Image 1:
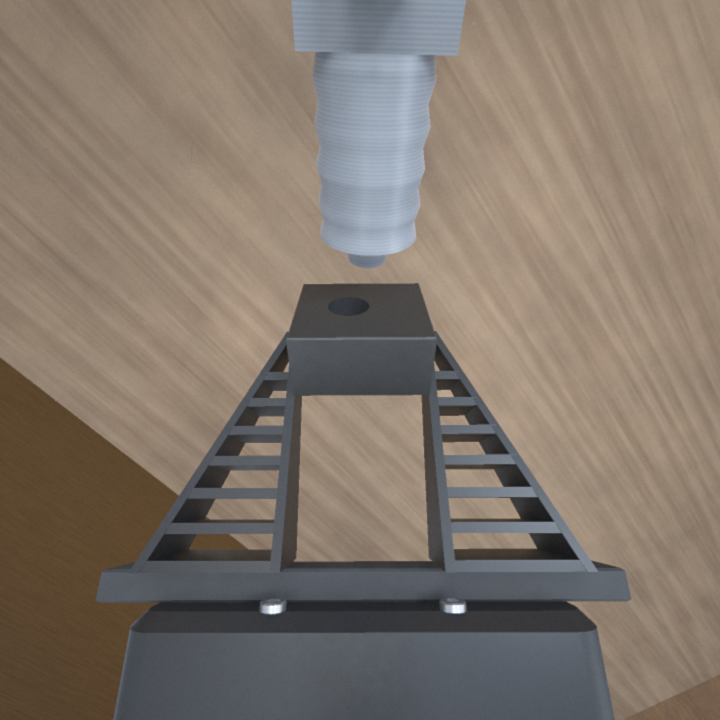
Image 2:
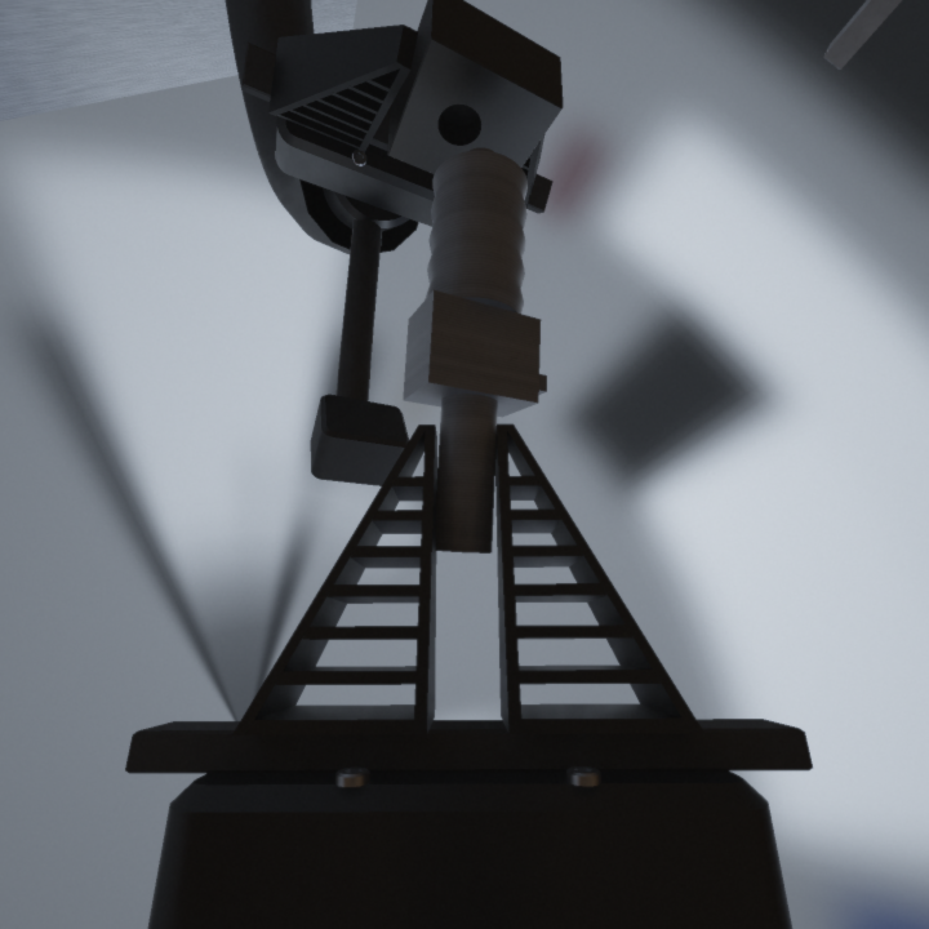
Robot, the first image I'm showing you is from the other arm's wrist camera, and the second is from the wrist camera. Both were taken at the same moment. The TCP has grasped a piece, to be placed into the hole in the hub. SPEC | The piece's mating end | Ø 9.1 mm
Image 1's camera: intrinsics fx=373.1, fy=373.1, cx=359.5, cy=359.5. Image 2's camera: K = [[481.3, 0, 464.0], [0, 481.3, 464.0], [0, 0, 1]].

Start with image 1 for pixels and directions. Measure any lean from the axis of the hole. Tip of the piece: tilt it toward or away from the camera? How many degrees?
Toward, 7.9°
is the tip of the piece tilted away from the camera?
yes
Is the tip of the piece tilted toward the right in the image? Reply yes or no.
no
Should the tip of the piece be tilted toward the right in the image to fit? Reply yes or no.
yes
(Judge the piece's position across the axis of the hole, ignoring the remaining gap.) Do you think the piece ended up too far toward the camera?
No
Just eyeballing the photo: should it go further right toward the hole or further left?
It should go further left.
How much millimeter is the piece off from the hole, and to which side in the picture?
4.6 mm to the right
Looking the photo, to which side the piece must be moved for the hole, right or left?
Left
